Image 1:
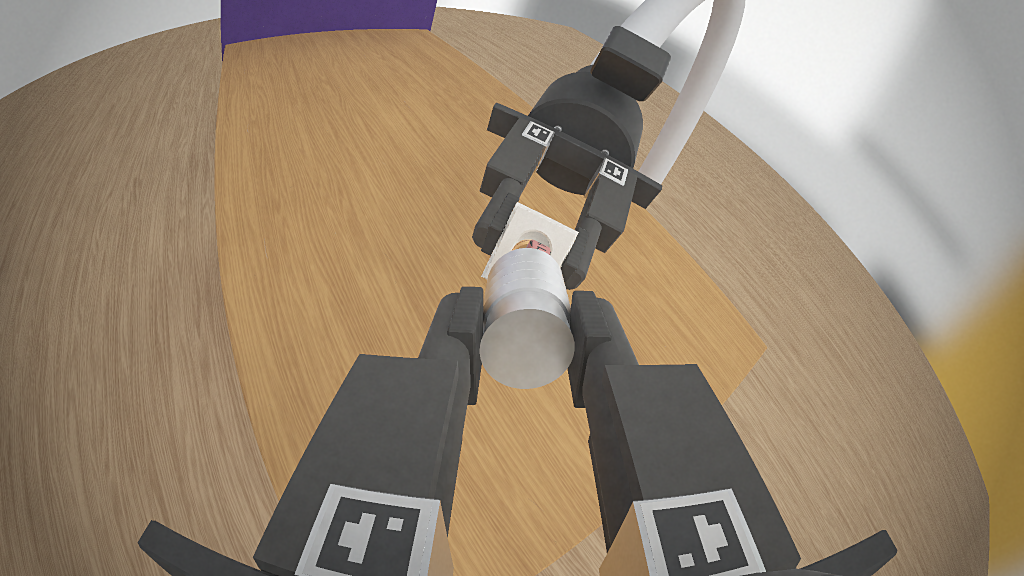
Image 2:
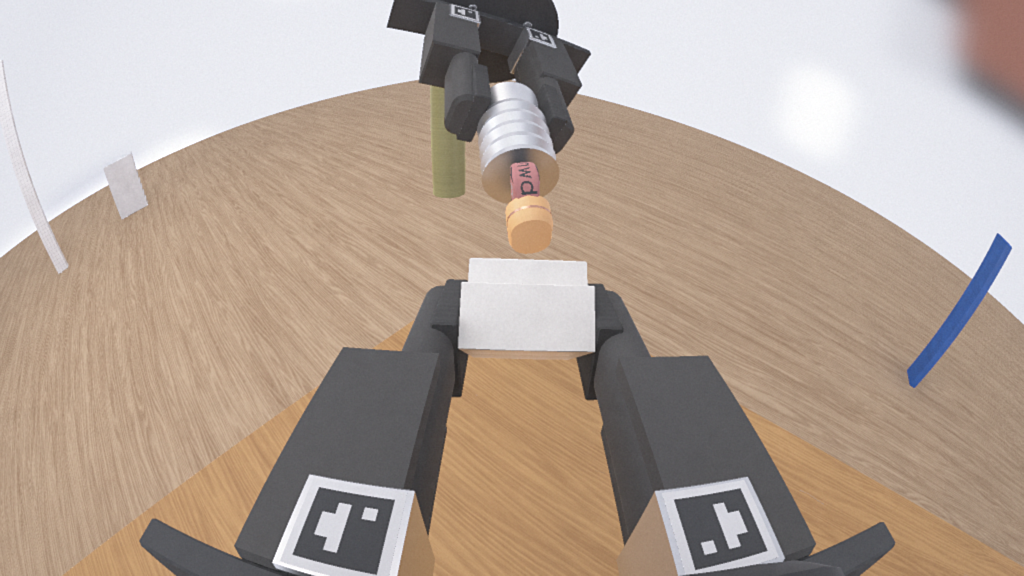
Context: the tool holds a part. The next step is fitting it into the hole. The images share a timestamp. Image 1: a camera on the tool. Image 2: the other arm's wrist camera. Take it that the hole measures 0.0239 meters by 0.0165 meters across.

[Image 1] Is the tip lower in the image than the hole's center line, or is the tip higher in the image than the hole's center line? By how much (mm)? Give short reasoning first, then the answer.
Tip at [523, 260], hole at [529, 255]
Gap along the axis ≈ 14.0 mm
Pushed straight in, it lands at [524, 257]
Its miss has a component of 1.8 px down in the image
Scale that way ≈ 2.09 px/mm
Offset = 1.8 / 2.09 = 0.9 mm
So: lower, 0.9 mm

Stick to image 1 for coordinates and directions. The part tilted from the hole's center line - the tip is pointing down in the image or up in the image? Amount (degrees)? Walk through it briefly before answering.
Tip at [523, 260]
50 mm back along its center line: [525, 316]
If it were straight, that would be at [521, 276]
The difference has a component of 40.3 px down in the image
At about 3.1 px/mm, that's 40.3 / 3.1 = 13.0 mm
Its rear end leans asin(13.0 / 50) = 15° that way, so its tip points up in the image
So: up, 15°

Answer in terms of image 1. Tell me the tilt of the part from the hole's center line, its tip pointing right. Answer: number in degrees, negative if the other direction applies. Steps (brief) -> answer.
Tip at [523, 260]
50 mm back along its center line: [525, 316]
If it were straight, that would be at [521, 276]
The difference has a component of 4.3 px right
At about 3.16 px/mm, that's 4.3 / 3.16 = 1.4 mm
Its rear end leans asin(1.4 / 50) = 2° that way, so its tip points left
So: -2

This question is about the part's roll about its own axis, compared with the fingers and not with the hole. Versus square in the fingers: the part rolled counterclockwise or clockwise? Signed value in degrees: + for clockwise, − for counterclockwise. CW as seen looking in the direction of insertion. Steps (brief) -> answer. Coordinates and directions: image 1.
Across its tip, its midline runs from [510, 254] to [536, 266]
Square in the fingers, that would run from [509, 259] to [538, 261]
So it's rolled about 25° clockwise
So: 25
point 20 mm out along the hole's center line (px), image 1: [529, 259]
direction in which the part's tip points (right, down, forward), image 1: [0.02, -0.42, 0.91]
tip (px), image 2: [531, 237]
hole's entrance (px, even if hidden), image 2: [525, 277]
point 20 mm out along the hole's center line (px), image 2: [526, 218]
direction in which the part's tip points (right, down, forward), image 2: [0.11, 0.89, -0.44]
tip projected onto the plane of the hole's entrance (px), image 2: [530, 279]

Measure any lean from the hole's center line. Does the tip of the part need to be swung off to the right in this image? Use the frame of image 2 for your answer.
No.

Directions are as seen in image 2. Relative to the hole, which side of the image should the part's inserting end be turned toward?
Left

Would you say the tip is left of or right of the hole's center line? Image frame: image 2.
right

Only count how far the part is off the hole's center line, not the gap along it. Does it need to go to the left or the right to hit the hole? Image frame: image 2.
left
